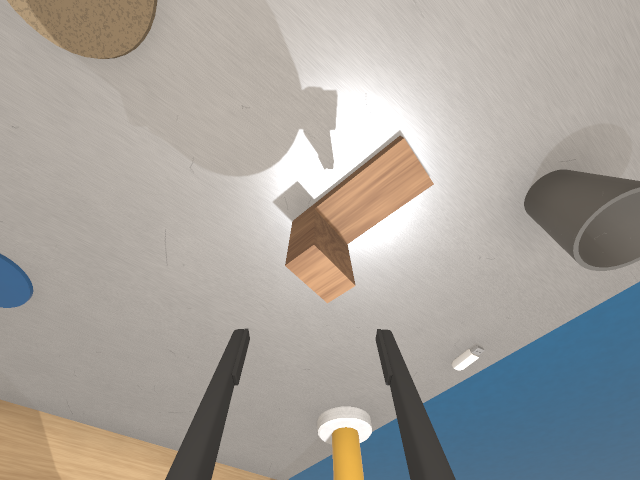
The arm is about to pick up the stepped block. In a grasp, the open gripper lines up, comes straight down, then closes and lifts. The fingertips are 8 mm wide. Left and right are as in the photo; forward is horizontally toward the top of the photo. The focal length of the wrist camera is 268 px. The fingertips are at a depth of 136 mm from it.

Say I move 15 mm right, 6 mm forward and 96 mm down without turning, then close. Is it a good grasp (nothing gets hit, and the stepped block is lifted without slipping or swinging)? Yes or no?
No
